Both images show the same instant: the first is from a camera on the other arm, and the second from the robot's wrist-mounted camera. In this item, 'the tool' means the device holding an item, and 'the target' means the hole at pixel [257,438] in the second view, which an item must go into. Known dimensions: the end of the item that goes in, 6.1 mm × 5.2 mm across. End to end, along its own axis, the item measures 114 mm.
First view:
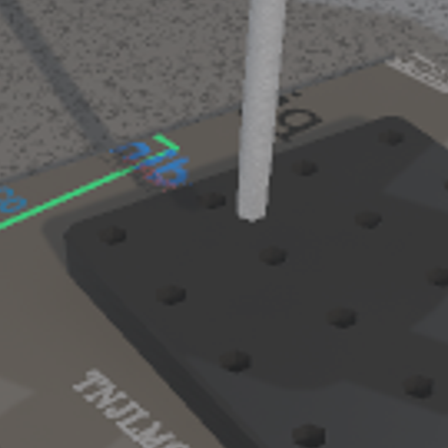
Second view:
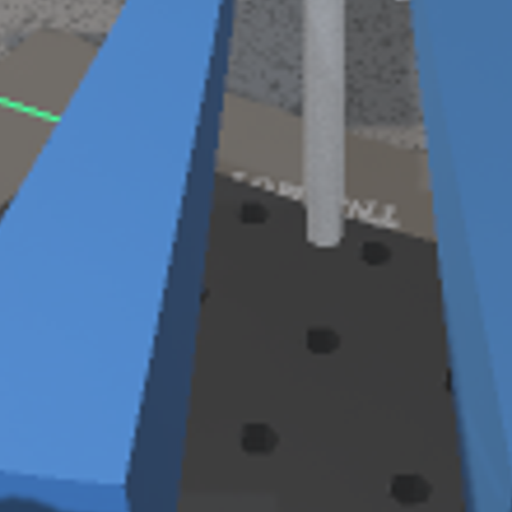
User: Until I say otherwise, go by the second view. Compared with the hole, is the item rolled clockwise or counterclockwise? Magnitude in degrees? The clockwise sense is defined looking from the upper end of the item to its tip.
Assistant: Can't tell exactly from this view: somewhere between 12° clockwise and 26° counterclockwise. A closer look or another angle would help.
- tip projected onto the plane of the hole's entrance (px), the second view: [316, 299]
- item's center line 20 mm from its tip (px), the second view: [324, 150]
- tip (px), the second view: [324, 237]
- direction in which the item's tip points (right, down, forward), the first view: [-0.04, 0.69, 0.72]
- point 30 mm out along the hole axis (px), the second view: [269, 326]
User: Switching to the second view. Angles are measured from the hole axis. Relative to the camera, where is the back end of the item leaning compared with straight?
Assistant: Away from the camera
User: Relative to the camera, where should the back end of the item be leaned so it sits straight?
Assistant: Toward the camera
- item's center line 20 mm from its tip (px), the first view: [257, 127]
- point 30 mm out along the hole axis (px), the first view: [380, 95]
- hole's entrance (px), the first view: [368, 219]
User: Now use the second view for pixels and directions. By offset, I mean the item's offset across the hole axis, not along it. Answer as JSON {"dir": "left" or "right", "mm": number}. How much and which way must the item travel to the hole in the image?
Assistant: {"dir": "left", "mm": 6.5}
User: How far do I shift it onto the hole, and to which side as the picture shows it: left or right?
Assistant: 6.5 mm to the left
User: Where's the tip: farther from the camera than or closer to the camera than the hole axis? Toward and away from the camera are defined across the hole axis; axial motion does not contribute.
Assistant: farther
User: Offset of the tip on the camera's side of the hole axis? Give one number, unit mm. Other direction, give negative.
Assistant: -33.5
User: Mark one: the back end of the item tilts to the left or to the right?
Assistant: left
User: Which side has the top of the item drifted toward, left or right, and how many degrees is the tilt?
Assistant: Left, 5°
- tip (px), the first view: [250, 212]
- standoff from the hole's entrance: 16.7 mm
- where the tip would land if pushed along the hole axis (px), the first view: [249, 281]
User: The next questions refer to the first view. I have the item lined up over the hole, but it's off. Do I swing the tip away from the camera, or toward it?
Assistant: Toward the camera.
